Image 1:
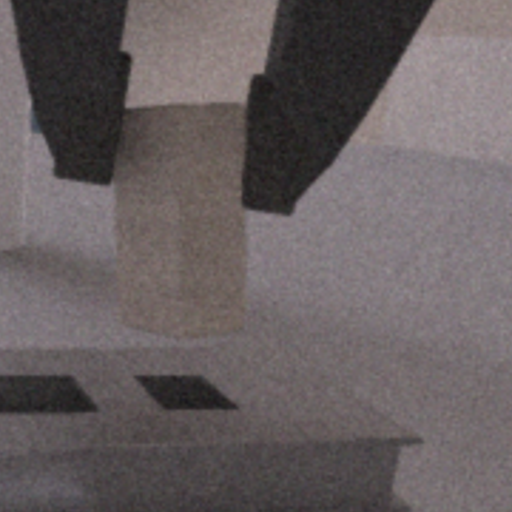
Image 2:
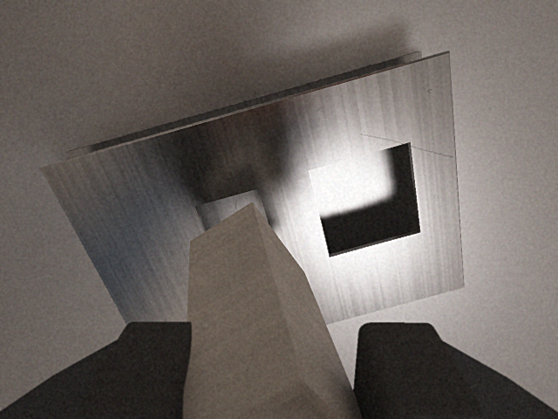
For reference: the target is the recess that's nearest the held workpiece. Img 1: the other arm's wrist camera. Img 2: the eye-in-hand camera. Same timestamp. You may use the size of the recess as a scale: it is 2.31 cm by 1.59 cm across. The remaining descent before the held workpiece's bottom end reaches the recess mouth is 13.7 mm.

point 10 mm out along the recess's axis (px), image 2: [240, 258]
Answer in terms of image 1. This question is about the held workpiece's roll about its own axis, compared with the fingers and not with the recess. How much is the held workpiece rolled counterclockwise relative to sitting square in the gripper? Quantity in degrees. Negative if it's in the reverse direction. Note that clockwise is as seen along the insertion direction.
31
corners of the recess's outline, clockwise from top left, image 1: [131, 375], [201, 375], [240, 408], [164, 410]
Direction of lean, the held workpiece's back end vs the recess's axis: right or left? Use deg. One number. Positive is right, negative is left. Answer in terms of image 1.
-6
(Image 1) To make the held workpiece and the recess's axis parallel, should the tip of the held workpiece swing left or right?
left
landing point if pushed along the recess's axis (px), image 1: [173, 395]
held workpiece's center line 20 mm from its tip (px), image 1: [178, 227]
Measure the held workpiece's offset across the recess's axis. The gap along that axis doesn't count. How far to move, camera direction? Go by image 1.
3.0 mm away from the camera.
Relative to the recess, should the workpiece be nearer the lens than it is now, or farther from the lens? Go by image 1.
Farther
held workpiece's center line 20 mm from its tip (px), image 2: [264, 322]
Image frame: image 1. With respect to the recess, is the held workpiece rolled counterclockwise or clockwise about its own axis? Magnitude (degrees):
17° counterclockwise
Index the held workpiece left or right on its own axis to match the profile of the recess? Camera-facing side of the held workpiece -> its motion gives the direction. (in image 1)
left
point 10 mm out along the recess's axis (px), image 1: [189, 344]
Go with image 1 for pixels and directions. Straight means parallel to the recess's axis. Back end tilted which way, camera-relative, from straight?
Away from the camera.
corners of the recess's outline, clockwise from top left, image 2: [194, 206], [258, 188], [282, 267], [224, 283]
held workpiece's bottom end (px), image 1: [180, 329]
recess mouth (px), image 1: [184, 391]
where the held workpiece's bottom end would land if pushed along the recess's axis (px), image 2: [249, 228]
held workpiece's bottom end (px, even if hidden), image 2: [250, 255]
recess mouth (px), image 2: [240, 238]
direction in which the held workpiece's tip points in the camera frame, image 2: [-0.19, -0.46, 0.87]
